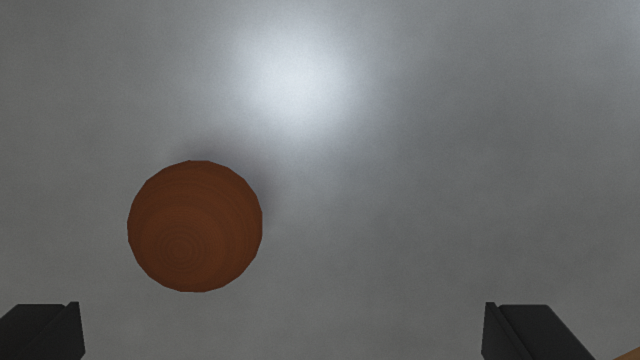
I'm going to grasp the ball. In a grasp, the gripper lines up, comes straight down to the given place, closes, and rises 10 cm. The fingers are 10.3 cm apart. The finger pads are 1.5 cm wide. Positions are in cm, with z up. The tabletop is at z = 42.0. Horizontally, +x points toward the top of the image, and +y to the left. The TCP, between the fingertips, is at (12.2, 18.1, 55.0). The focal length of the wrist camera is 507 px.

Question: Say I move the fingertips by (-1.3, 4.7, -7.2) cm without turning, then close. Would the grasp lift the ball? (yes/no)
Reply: no

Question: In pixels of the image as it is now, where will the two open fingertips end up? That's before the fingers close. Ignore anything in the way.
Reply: (51, 258) and (307, 258)

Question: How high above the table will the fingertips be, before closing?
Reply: 5.8 cm
